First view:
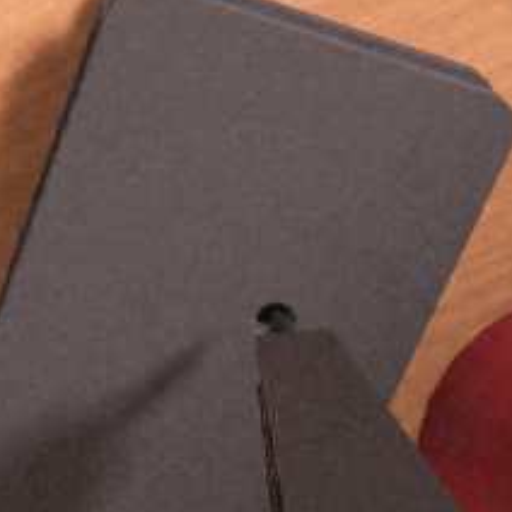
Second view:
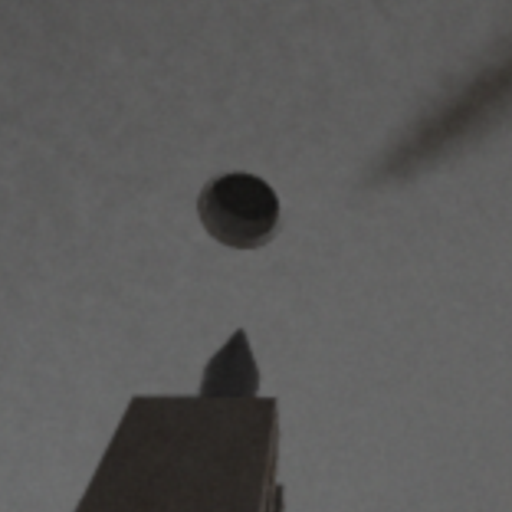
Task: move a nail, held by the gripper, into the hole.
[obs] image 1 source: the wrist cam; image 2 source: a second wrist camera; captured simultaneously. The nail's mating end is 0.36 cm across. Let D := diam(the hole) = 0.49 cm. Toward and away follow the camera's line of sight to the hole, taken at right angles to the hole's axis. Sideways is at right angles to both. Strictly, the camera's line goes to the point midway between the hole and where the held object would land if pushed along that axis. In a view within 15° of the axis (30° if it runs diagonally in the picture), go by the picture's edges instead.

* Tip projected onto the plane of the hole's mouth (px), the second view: [256, 282]
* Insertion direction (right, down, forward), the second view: [0.01, -0.52, 0.85]
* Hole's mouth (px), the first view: [274, 321]
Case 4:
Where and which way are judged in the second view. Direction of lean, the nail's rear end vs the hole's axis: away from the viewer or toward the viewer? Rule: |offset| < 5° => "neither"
neither
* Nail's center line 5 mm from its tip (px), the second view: [232, 373]
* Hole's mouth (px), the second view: [241, 209]
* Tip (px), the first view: [277, 312]
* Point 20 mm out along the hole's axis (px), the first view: [300, 403]
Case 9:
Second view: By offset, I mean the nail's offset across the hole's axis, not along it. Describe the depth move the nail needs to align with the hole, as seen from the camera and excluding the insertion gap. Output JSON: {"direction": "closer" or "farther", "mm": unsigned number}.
{"direction": "closer", "mm": 5}
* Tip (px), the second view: [240, 332]
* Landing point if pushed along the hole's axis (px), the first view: [268, 286]
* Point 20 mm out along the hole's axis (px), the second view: [193, 352]
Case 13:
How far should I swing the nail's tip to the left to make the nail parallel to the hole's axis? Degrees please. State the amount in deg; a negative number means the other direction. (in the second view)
-2.9
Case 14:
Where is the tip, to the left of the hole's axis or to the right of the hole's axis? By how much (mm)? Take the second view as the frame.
2 mm right
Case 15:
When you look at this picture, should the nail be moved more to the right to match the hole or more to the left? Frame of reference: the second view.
left
